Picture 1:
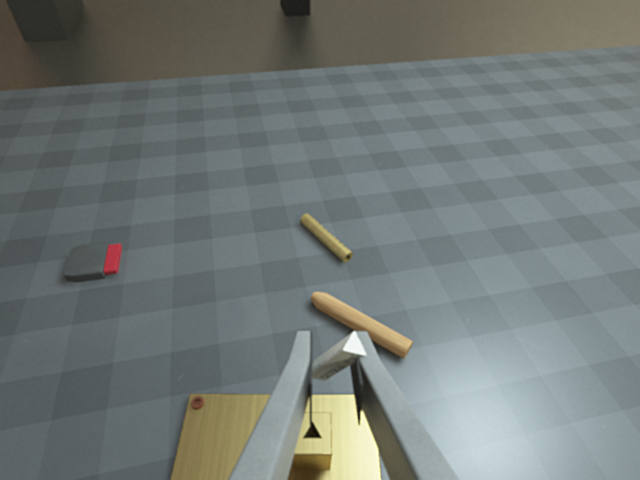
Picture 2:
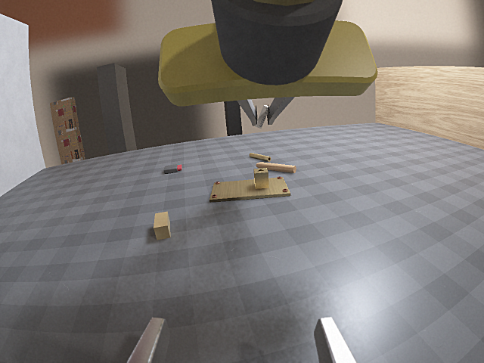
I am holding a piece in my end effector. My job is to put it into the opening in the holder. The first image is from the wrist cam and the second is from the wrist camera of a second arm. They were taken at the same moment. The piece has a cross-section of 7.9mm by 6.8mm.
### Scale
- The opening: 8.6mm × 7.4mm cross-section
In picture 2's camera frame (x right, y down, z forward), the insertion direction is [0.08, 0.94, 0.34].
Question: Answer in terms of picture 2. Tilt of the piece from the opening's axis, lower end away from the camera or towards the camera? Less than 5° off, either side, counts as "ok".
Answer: away

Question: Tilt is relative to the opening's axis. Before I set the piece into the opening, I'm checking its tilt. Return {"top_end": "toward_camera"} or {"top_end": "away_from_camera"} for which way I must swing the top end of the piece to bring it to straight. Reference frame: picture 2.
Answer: {"top_end": "away_from_camera"}

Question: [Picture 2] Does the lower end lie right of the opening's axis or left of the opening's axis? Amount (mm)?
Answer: 0.2 mm right

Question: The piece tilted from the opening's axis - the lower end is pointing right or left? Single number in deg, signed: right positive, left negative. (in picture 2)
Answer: -26

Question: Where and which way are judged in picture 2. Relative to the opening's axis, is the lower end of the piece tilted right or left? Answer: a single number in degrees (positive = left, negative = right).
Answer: 26
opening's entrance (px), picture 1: (312, 432)
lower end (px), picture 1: (314, 372)
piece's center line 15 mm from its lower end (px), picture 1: (335, 358)
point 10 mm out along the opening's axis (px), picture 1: (312, 423)
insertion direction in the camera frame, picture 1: [-0.02, 0.71, 0.70]
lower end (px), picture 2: (257, 127)
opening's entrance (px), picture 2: (260, 170)
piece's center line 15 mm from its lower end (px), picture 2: (262, 115)
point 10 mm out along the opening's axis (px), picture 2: (260, 162)
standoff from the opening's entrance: 52.8 mm
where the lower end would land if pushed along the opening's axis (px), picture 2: (260, 170)
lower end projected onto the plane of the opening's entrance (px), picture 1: (313, 432)
